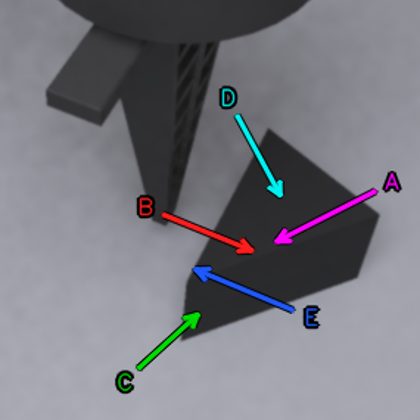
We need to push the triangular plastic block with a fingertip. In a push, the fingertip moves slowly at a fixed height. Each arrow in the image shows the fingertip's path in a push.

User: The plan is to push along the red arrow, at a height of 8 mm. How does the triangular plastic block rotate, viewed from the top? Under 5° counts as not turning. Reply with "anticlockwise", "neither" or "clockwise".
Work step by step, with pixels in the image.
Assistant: The push goes from [163, 214] to [251, 250].
In the image, it goes mostly right.
The center of mass is at [272, 238]. Projected to the push's height, it's at [268, 256].
The push's line passes through the center of mass.
Pushing right, through the center of mass, slides it with almost no turn.
Answer: neither
